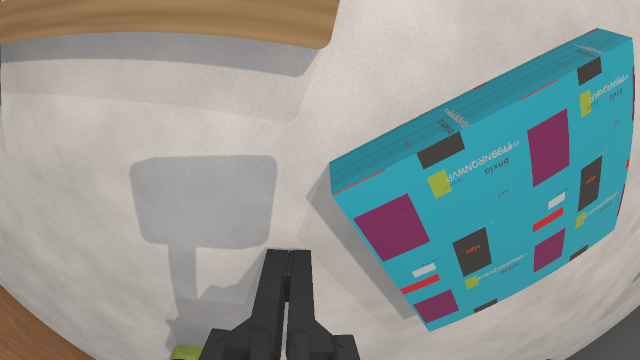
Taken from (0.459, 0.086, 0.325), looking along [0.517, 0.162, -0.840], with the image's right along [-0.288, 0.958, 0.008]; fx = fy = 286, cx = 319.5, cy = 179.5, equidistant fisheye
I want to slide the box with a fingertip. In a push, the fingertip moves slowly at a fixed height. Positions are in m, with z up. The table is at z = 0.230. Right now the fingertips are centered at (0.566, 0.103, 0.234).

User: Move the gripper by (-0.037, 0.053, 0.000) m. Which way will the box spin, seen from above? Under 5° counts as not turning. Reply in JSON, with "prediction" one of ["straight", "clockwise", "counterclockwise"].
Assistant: {"prediction": "straight"}
